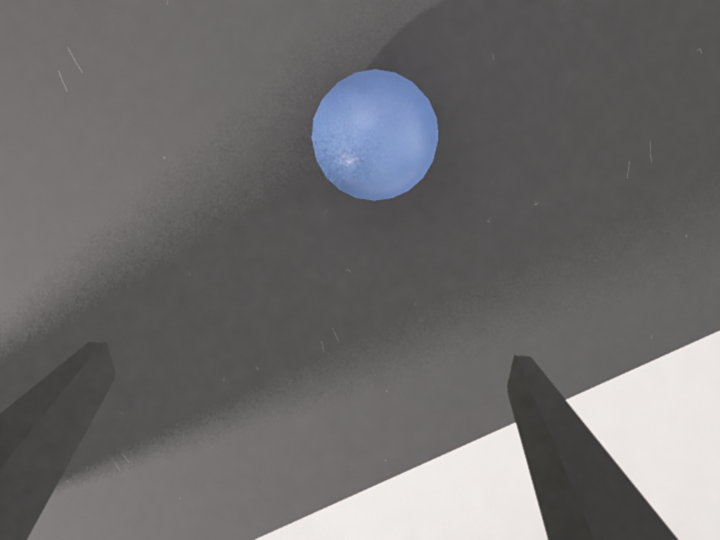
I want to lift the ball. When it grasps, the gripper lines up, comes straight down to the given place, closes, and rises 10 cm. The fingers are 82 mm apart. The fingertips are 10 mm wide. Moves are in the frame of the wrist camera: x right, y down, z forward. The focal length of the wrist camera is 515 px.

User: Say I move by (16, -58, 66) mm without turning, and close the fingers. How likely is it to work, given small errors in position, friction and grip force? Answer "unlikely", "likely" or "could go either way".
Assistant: likely
